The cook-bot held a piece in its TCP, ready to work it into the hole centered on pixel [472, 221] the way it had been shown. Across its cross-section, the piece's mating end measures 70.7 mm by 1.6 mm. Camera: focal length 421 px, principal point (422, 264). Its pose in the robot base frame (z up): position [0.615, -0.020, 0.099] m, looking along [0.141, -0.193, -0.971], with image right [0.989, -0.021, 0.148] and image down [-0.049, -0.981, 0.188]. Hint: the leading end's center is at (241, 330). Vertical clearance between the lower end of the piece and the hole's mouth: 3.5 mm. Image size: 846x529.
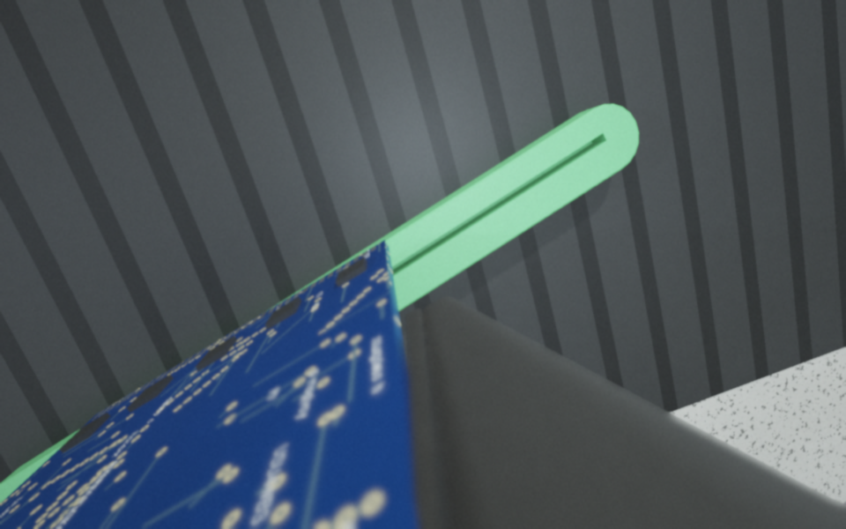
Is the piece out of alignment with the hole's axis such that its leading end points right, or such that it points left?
right

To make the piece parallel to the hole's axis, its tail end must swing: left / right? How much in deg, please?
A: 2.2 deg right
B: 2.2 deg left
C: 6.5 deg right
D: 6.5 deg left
A

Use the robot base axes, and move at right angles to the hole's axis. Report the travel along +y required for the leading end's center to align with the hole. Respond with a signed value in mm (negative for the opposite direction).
21

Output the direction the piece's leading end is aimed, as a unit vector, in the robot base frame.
[0.04, 0.06, -1.00]

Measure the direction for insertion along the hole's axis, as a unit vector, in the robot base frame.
[0.00, 0.00, -1.00]

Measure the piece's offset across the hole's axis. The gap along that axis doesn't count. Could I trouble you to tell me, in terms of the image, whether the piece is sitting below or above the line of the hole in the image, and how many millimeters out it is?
Below, 22 mm

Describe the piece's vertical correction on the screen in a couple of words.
Move it up

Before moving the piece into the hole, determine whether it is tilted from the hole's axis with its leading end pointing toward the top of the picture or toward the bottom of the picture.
up

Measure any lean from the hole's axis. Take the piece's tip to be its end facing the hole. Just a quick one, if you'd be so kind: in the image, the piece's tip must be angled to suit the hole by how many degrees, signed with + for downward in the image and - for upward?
+3.6°

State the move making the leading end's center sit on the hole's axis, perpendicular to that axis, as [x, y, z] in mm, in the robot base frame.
[50.1, 20.7, 0.0]

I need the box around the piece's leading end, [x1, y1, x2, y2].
[102, 243, 382, 415]

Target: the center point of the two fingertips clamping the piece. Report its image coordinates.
(131, 495)

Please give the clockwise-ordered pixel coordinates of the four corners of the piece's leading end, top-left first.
(102, 410), (378, 243), (382, 249), (108, 415)

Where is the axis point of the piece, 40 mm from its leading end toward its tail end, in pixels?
(135, 469)

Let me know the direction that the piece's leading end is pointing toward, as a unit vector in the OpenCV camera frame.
[-0.11, -0.25, 0.96]

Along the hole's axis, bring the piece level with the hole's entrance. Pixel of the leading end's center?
(245, 325)
